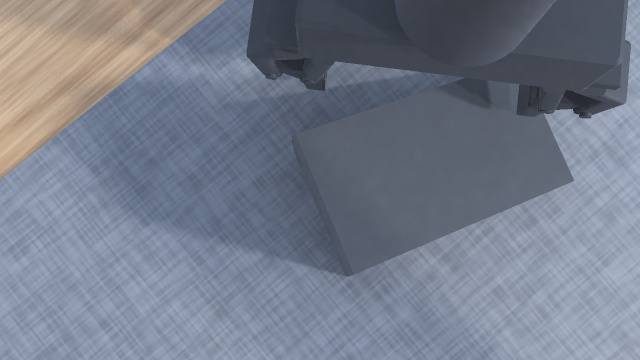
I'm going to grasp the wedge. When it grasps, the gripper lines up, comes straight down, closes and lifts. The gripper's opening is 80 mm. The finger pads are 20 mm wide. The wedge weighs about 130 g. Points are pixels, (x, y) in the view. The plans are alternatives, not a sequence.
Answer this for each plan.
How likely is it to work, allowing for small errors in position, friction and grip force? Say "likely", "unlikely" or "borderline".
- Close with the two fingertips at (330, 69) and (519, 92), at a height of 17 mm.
unlikely
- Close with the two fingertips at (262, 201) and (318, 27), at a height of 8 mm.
unlikely
